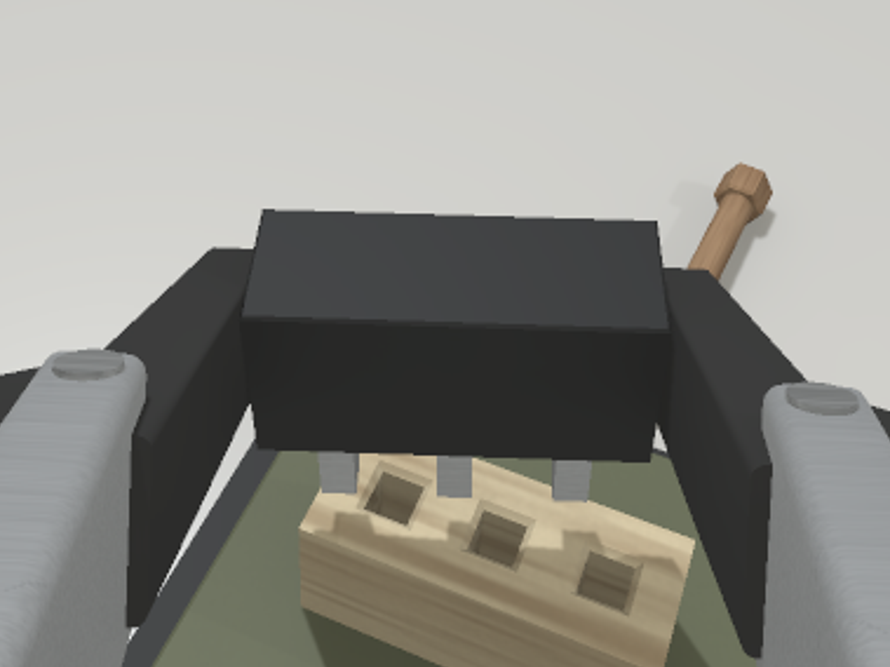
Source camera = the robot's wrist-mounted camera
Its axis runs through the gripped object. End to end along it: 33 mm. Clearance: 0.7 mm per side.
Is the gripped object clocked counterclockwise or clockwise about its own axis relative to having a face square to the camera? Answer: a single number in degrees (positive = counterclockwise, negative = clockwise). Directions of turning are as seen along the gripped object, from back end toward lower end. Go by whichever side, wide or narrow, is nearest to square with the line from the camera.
-2
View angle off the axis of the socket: 32 deg
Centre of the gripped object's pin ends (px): x=454, y=481
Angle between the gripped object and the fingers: 57 deg

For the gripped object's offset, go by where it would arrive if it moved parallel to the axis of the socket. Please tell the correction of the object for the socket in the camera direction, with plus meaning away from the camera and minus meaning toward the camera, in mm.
-1.6 mm

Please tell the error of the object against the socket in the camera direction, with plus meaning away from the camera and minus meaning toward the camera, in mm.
+1.6 mm
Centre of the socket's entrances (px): x=498, y=534
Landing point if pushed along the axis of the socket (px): x=452, y=514
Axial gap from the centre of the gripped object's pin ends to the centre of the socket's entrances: 5.8 mm

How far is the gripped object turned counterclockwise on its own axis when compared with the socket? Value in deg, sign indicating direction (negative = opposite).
19

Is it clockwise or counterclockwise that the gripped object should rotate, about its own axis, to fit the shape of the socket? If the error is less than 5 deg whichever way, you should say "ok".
Clockwise

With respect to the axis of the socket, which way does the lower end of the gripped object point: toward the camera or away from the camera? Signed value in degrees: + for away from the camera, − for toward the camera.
2
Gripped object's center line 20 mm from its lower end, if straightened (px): x=465, y=356
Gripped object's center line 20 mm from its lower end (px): x=455, y=361
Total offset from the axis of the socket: 5.4 mm
